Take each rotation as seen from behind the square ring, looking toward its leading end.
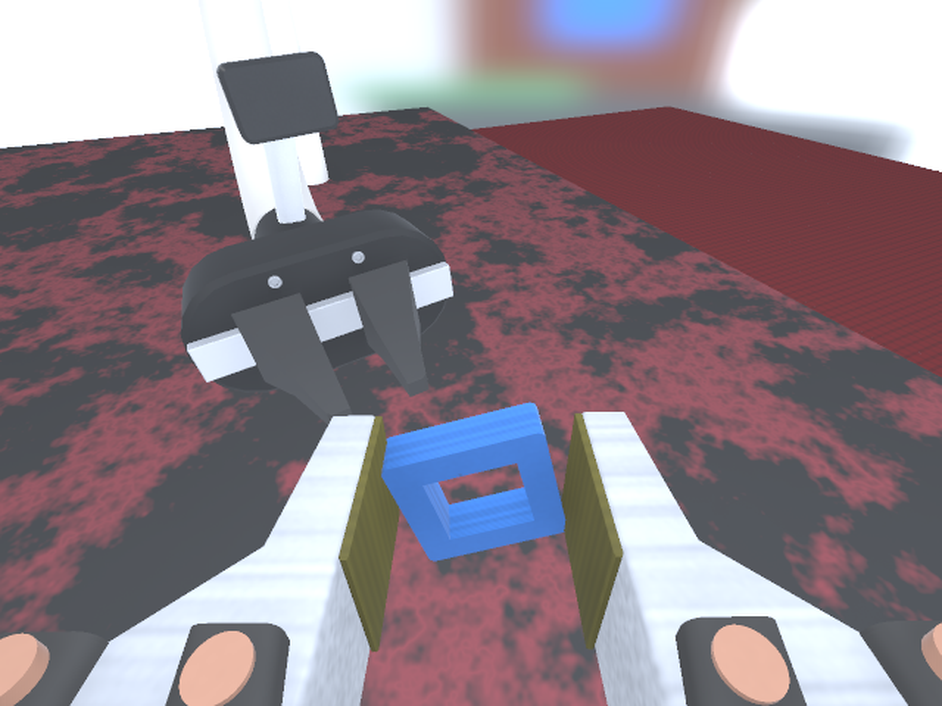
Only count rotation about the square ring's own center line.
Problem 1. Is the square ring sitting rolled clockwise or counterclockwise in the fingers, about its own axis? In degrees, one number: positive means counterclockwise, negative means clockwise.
+14
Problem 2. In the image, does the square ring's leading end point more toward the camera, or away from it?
Away
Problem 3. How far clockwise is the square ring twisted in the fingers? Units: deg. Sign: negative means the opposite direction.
-14
